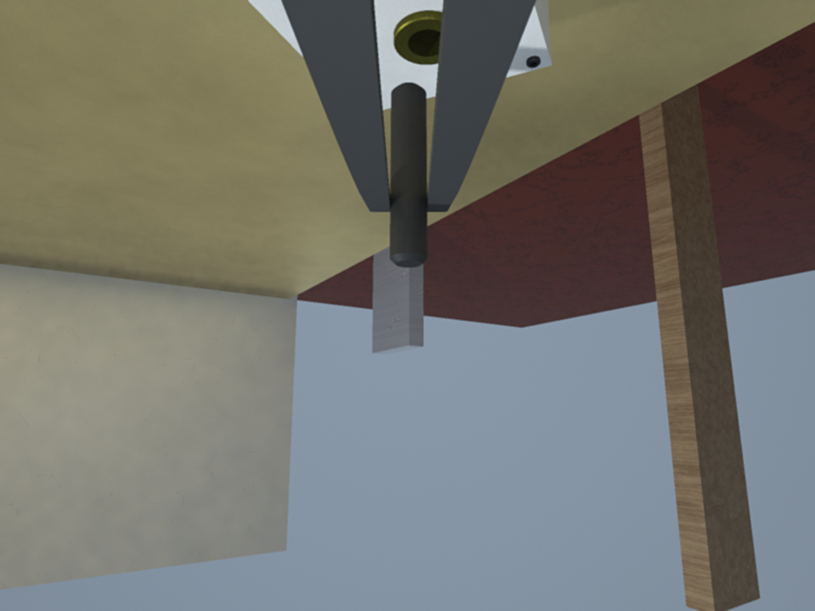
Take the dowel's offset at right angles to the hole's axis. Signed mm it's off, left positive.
6.4 mm
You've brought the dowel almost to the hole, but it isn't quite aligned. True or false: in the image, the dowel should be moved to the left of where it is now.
False
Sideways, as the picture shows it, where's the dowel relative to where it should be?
Too far left
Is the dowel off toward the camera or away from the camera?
away from the camera
